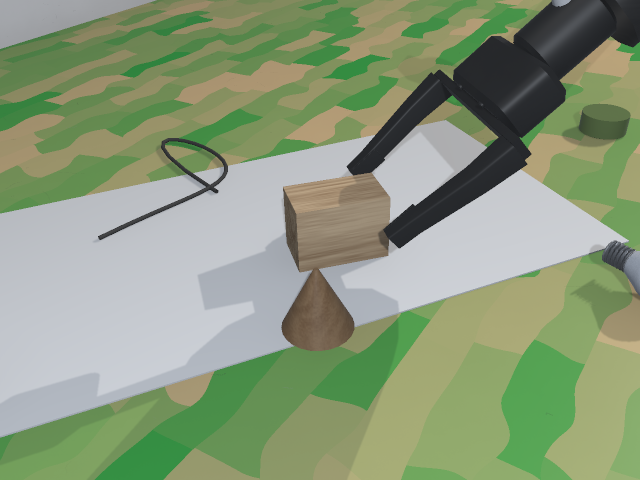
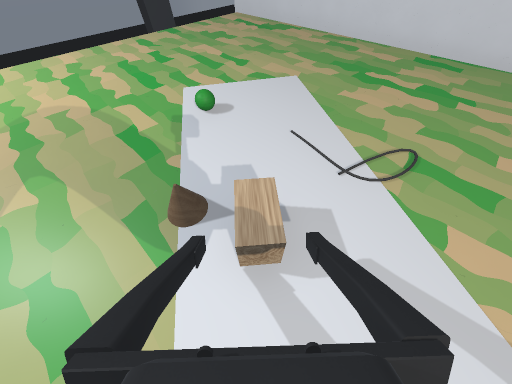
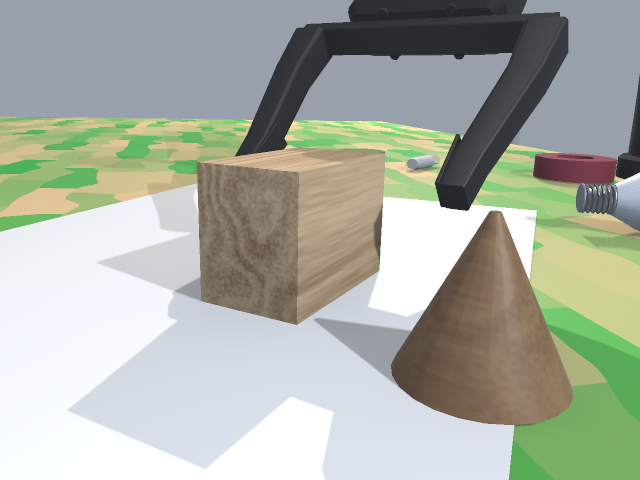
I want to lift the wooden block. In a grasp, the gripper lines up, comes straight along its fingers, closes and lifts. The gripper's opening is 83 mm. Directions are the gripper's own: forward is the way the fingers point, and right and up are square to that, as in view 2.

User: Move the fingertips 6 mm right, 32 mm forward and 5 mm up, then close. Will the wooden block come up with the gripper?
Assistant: Yes.
